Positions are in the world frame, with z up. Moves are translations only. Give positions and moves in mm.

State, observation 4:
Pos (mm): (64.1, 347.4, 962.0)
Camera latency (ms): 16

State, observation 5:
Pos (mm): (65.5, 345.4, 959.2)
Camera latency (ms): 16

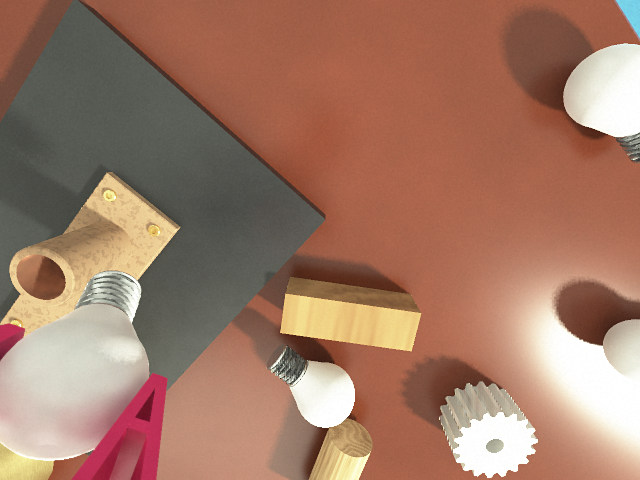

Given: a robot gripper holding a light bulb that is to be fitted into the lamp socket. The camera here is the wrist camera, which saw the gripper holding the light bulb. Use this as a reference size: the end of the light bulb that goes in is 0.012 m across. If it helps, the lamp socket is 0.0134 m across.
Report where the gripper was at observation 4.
(64.1, 347.4, 962.0)

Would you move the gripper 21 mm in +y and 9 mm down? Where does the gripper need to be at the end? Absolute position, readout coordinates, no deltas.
(65.5, 366.4, 950.2)

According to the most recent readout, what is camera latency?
16 ms

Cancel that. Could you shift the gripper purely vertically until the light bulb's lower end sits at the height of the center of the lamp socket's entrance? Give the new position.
(65.5, 345.4, 950.2)
